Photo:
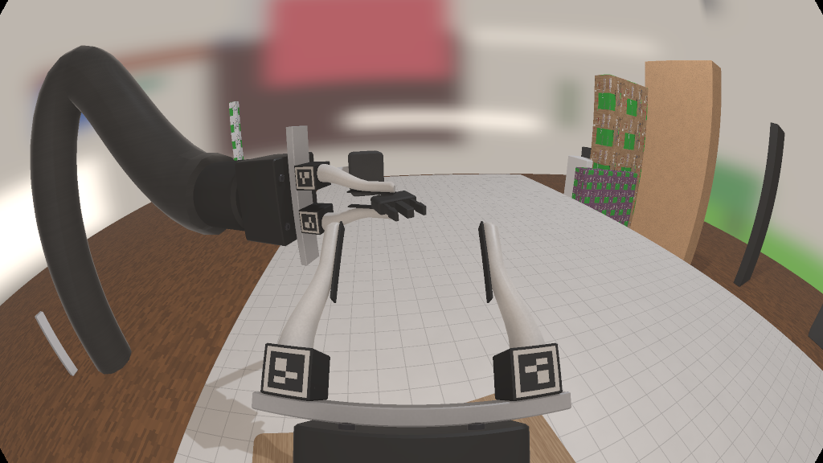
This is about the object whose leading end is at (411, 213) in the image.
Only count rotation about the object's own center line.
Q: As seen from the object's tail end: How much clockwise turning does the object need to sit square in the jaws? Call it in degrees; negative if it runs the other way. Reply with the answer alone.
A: -4.0
